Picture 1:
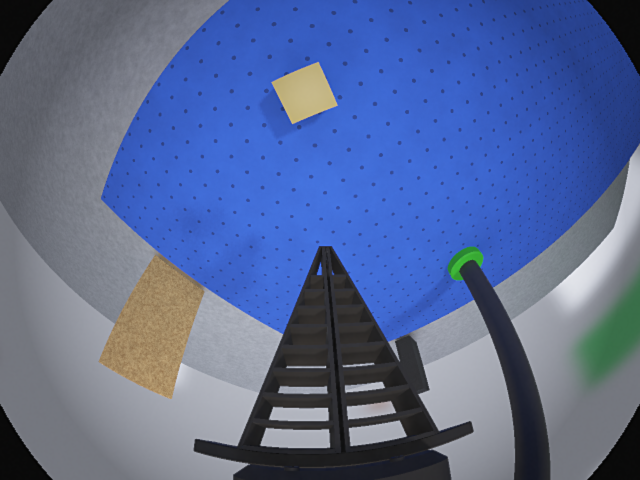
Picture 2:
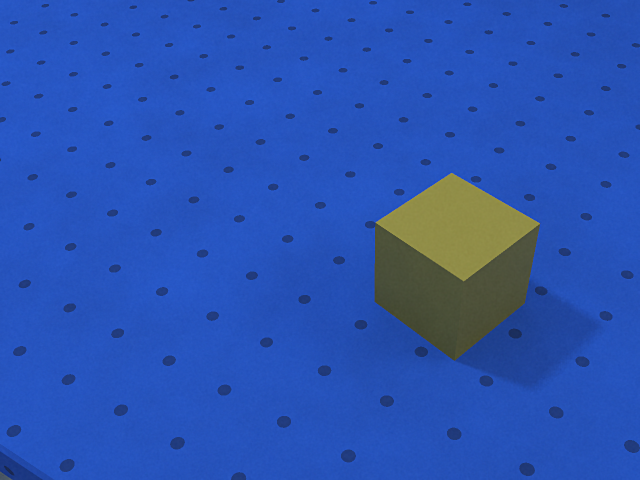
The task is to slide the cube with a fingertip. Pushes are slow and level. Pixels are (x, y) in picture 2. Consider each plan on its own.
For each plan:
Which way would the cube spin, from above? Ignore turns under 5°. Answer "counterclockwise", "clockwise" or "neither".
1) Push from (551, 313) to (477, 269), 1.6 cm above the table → counterclockwise
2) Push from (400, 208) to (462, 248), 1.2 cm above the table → clockwise
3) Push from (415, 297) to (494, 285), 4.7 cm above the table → counterclockwise
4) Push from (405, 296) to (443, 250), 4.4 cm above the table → neither
